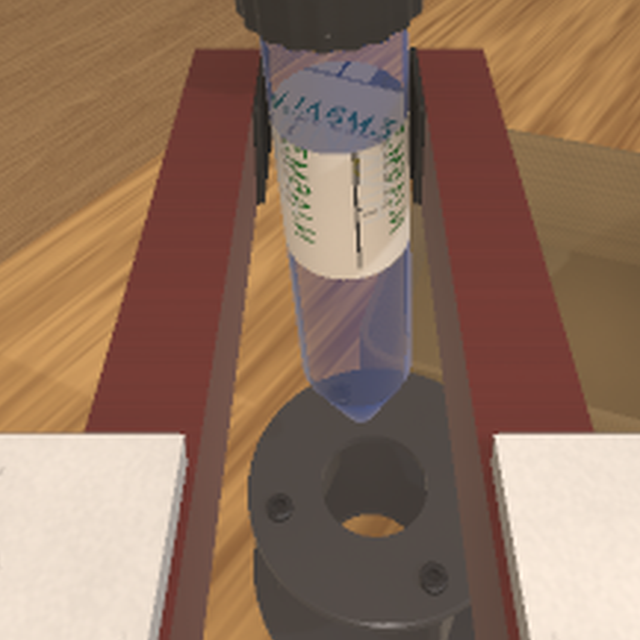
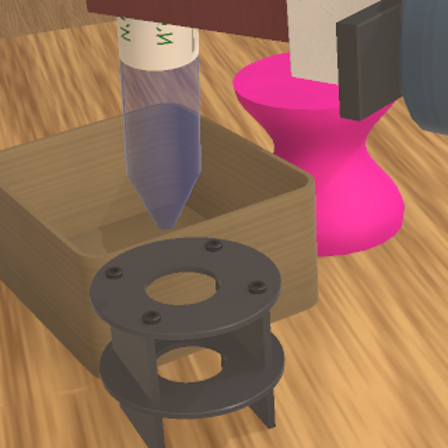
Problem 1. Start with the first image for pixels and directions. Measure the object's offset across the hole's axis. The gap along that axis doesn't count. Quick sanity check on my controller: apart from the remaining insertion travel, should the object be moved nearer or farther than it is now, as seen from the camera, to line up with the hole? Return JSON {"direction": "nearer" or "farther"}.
{"direction": "nearer"}
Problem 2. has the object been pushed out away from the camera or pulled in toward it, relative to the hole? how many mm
pushed out away from the camera, 1.8 mm
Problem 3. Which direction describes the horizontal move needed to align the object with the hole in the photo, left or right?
Right
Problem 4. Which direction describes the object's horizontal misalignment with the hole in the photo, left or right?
Left
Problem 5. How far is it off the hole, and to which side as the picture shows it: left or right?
3.9 mm to the left
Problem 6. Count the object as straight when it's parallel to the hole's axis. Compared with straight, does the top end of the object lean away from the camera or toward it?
toward
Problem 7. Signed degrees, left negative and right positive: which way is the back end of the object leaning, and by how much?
-3°
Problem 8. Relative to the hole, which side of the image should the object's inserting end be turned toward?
Left
